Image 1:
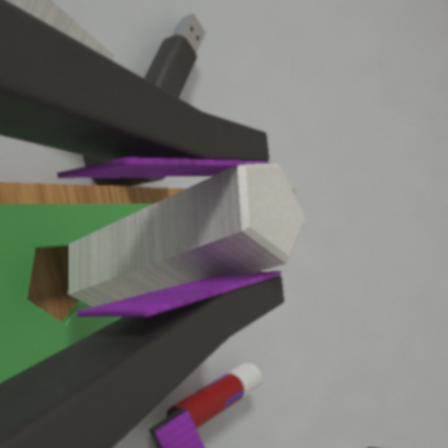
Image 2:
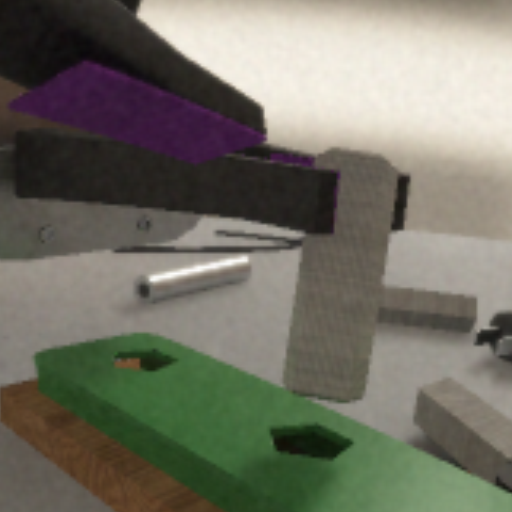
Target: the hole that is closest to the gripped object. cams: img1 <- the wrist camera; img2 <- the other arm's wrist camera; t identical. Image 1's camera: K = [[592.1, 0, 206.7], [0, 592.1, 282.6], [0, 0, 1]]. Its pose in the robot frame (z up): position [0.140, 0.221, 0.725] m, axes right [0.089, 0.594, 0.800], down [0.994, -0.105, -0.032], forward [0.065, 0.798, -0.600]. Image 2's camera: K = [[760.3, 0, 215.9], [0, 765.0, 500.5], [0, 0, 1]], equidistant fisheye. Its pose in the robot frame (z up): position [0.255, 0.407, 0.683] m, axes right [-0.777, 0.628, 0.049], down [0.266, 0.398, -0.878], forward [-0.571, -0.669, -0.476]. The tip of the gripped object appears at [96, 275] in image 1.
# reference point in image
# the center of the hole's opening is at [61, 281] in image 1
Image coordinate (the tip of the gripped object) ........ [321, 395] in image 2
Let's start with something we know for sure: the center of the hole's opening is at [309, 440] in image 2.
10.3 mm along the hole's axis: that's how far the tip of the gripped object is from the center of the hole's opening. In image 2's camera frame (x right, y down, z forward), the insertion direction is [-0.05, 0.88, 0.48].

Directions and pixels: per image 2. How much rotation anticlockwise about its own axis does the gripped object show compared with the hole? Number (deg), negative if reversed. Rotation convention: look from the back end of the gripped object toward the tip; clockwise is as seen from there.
3
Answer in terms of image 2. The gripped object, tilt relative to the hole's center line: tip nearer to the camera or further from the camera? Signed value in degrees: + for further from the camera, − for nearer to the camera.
-12
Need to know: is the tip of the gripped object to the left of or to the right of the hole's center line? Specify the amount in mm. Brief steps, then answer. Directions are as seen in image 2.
Tip at [321, 395], hole at [309, 440]
Gap along the axis ≈ 10.3 mm
Pushed straight in, it lands at [316, 441]
Its miss has a component of 6.9 px to the right
Scale that way ≈ 4.73 px/mm
Offset = 6.9 / 4.73 = 1.5 mm
So: right, 1.5 mm
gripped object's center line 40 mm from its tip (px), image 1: [231, 223]
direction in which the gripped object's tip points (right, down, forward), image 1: [-0.70, 0.21, 0.68]
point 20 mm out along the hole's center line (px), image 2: [319, 349]
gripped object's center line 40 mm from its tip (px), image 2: [351, 201]
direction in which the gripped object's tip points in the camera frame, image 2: [-0.13, 0.95, 0.29]
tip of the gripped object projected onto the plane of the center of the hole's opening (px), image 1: [65, 277]
